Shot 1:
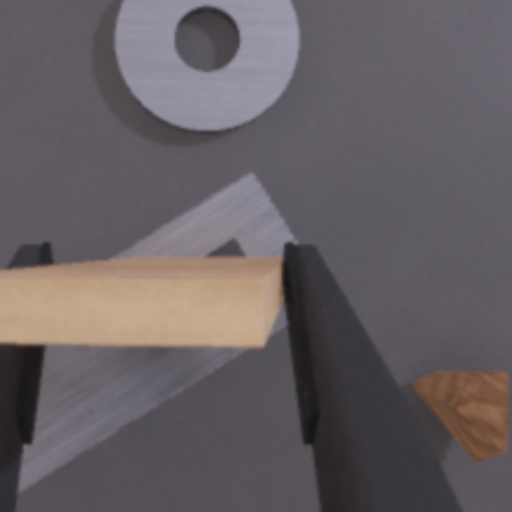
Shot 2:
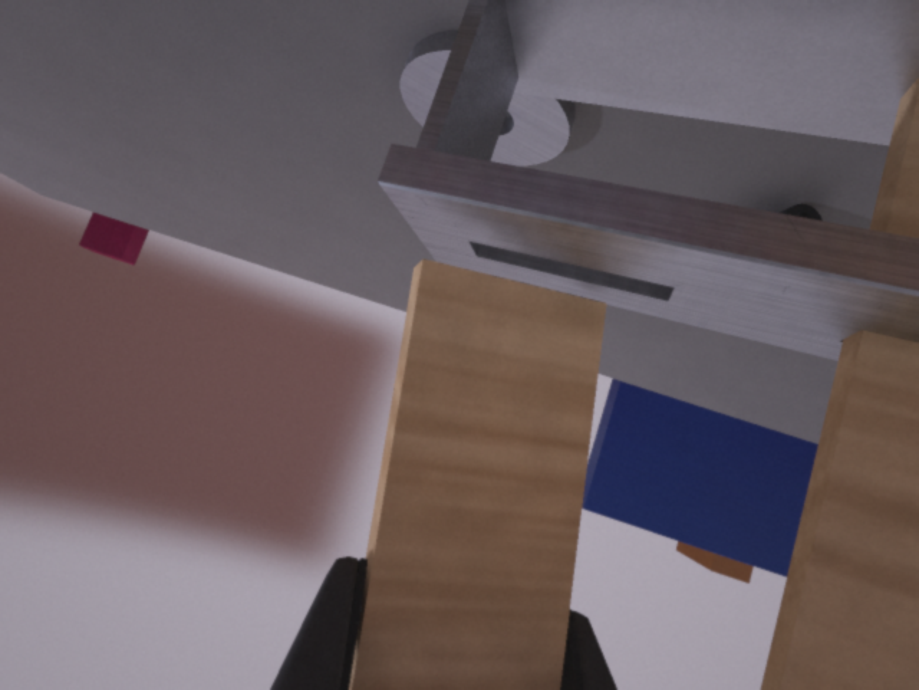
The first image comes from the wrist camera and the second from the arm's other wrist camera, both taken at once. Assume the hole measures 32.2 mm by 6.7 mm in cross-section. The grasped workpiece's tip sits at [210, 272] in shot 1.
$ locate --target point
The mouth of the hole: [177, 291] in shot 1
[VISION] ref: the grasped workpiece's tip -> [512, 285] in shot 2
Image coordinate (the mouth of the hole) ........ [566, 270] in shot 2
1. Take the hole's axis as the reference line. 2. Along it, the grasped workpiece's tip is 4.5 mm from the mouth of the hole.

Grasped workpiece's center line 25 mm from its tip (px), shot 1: [194, 277]
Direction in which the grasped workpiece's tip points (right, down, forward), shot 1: [0.16, -0.01, 0.99]
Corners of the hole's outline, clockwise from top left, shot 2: [468, 240], [674, 287], [668, 301], [476, 256]
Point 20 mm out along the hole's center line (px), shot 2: [529, 390]
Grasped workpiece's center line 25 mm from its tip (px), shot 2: [490, 440]
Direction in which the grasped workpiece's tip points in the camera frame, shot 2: [0.15, -0.98, 0.12]
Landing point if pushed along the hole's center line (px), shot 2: [520, 259]
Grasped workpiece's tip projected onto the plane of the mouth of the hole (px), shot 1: [209, 272]

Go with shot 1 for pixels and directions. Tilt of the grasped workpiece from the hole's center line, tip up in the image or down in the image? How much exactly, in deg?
2 deg up

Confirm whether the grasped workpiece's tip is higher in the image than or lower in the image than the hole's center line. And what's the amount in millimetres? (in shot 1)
4.0 mm higher

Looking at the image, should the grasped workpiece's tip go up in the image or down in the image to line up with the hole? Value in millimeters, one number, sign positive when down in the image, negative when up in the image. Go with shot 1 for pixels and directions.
4.0

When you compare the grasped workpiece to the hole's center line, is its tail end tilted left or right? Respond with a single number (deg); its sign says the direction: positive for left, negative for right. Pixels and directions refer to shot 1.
9

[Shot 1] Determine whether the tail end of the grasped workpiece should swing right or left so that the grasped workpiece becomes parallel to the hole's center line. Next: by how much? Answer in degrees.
9 deg right

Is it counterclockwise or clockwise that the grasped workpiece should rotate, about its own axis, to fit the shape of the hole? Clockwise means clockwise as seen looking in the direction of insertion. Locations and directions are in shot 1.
Counterclockwise

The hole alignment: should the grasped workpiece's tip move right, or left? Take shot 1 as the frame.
Left

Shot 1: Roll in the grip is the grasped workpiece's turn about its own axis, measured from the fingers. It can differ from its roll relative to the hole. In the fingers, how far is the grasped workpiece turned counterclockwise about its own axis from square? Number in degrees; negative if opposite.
0

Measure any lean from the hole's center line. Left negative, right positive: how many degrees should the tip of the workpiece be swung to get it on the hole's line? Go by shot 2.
9°

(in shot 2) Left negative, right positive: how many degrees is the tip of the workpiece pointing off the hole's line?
-9°
